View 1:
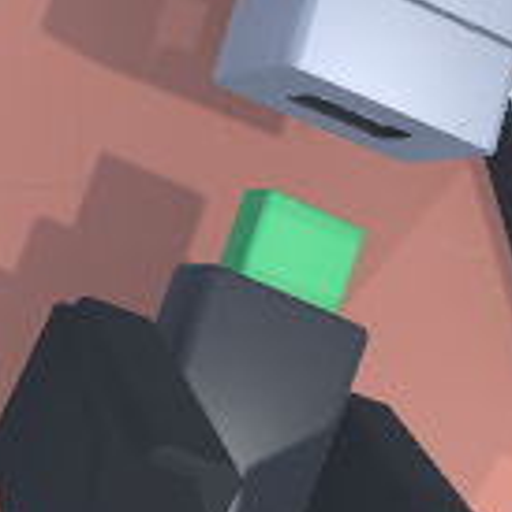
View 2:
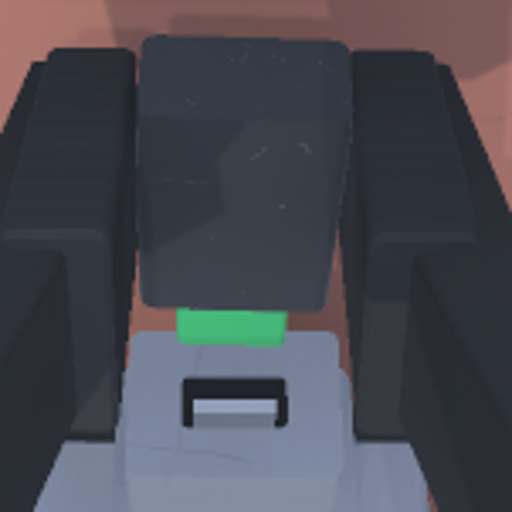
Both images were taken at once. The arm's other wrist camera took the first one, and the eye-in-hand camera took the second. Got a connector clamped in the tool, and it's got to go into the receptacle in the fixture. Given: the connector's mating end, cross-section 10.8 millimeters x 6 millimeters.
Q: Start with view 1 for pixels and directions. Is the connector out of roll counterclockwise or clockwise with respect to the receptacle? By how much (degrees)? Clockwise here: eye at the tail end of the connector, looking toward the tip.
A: clockwise, 0.5°
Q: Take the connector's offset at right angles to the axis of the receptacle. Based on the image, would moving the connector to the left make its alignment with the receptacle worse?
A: Yes
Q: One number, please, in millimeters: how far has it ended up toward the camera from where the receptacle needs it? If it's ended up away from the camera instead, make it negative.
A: -4 mm
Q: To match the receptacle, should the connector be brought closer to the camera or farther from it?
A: Closer
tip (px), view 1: (305, 209)
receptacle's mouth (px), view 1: (350, 117)
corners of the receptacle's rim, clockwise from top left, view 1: (284, 98), (314, 92), (416, 136), (383, 140)
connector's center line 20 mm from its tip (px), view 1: (230, 414)
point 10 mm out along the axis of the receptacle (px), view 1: (318, 221)
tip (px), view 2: (230, 321)
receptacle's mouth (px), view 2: (234, 402)
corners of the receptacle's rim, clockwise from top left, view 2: (181, 376), (286, 376), (288, 428), (180, 428)
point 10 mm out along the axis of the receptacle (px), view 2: (234, 351)
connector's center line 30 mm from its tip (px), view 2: (242, 124)
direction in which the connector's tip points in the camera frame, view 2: [-0.02, 0.63, 0.78]
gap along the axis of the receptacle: 9 mm
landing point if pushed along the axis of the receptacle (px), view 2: (230, 366)
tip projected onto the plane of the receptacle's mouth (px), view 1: (332, 121)
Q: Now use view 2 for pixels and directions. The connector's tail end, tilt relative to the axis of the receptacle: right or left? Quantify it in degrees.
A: right, 1.9°
